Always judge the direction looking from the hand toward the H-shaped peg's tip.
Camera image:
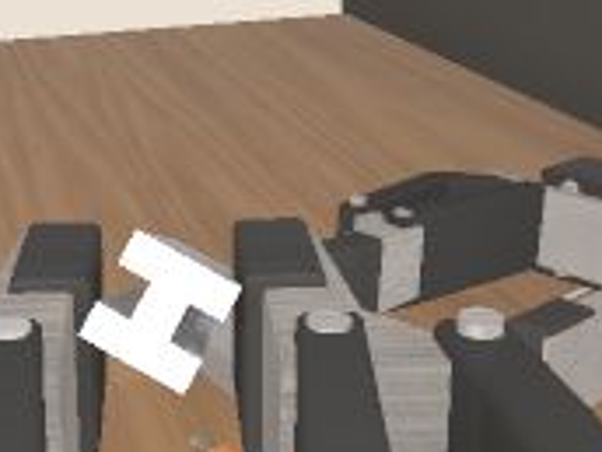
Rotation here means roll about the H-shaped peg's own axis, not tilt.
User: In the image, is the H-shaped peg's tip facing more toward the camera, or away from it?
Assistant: Away
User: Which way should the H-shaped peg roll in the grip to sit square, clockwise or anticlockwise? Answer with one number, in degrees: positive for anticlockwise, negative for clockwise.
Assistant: 29.9
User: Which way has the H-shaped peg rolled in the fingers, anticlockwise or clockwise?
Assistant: Clockwise
